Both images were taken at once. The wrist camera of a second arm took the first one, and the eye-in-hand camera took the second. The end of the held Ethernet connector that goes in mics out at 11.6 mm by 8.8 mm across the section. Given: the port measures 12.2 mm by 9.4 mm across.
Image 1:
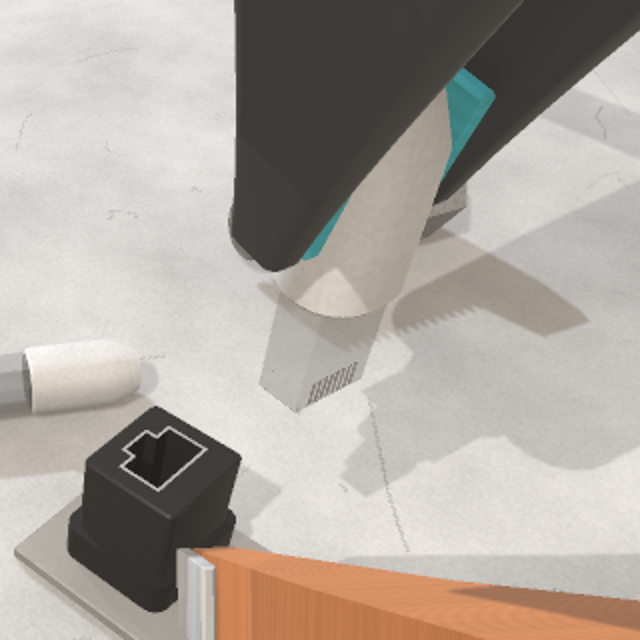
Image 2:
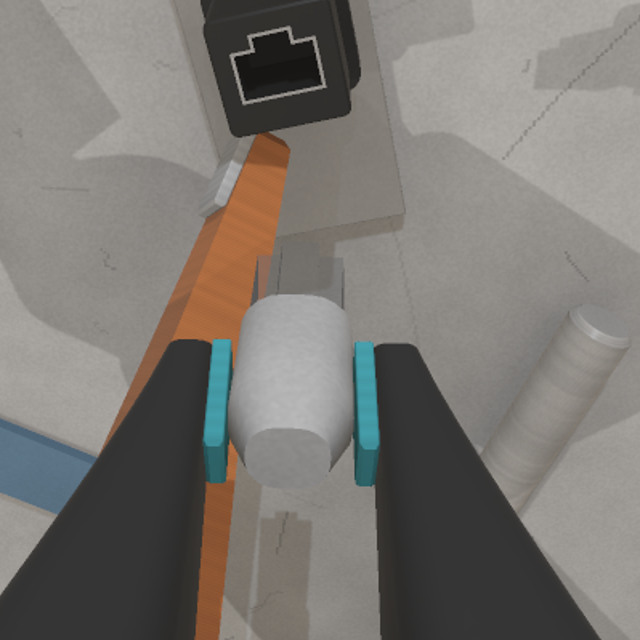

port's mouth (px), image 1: (163, 458)
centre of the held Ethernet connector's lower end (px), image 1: (309, 382)
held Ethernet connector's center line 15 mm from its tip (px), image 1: (337, 285)
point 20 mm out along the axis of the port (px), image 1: (181, 364)
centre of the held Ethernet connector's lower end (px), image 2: (300, 276)
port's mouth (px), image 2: (278, 71)
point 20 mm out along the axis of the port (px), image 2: (272, 121)
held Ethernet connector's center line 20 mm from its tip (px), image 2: (294, 358)
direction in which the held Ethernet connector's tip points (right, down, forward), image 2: [0.05, -0.53, 0.85]
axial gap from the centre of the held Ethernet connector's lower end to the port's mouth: 28 mm
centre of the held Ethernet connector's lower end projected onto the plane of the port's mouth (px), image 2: (303, 186)
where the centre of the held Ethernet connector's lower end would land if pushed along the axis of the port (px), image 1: (263, 521)
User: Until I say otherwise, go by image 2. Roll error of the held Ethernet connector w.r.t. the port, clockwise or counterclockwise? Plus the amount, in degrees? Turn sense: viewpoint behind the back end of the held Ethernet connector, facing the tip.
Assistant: 13° clockwise
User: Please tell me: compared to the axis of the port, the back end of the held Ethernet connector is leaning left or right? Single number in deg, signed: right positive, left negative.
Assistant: -1
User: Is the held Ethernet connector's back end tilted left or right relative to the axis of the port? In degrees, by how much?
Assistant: 1° left
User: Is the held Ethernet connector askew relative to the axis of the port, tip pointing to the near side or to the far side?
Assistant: far side
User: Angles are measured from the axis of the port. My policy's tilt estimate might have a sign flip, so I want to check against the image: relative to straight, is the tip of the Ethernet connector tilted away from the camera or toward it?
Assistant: The tip is tilted away from the camera.
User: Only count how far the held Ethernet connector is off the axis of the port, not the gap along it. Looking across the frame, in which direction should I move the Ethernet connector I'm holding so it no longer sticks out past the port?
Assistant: To the left.
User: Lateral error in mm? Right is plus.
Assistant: 5 mm
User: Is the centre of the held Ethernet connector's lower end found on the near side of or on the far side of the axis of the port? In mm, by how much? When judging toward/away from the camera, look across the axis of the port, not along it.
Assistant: 19 mm to the far side
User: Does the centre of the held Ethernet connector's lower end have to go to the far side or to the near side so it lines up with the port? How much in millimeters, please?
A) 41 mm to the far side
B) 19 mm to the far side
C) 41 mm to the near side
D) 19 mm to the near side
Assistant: D
